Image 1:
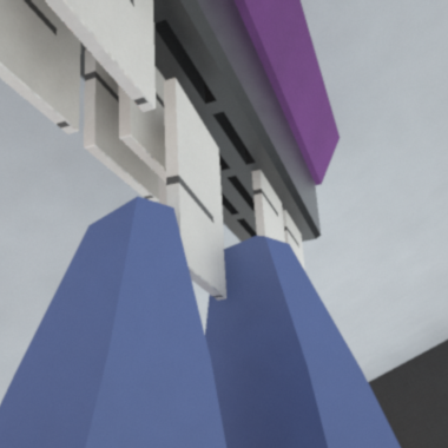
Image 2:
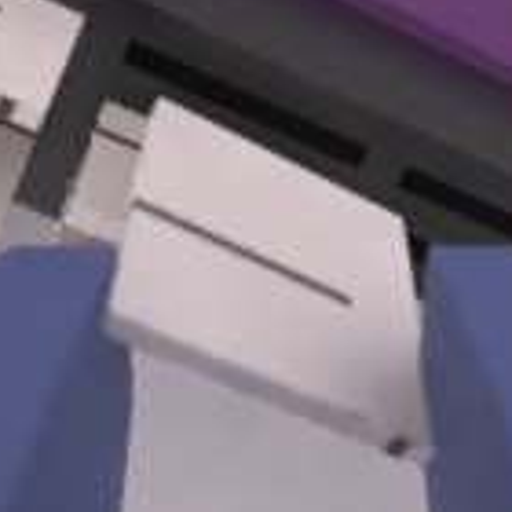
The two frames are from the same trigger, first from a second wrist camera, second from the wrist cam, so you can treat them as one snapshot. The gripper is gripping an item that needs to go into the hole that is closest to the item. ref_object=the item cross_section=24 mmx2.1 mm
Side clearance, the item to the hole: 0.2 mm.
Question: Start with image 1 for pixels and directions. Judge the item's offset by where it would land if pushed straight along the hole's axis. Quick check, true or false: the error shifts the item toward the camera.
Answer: False
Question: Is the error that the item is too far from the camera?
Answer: Yes
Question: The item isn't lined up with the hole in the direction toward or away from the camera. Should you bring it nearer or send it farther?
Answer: Nearer
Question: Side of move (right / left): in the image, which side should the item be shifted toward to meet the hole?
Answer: Left
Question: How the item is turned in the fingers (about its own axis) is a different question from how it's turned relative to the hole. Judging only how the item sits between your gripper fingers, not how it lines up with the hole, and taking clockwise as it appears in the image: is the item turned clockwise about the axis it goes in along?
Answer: Yes
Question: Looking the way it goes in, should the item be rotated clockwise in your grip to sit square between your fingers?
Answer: No
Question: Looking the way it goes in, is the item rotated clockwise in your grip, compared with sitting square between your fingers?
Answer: Yes
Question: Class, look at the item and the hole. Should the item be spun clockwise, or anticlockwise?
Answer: anticlockwise
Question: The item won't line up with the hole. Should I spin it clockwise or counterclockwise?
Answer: Spin it 3° counterclockwise.
